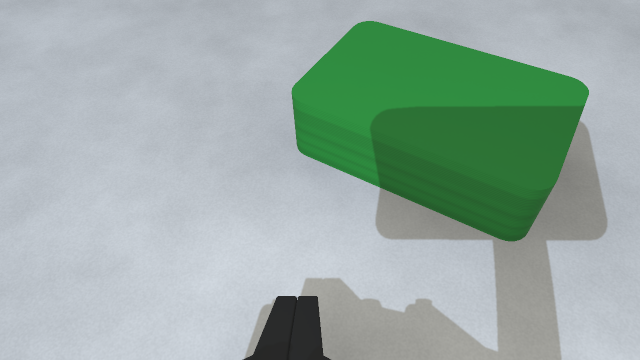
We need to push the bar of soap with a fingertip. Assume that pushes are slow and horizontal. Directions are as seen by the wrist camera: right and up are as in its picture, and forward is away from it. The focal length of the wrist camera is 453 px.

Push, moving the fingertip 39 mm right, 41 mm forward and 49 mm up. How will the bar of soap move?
It slides along with almost no turn.

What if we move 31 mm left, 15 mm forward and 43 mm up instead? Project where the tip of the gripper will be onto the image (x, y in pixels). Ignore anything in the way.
[194, 159]

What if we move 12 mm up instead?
[298, 276]

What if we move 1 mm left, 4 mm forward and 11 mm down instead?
[294, 357]
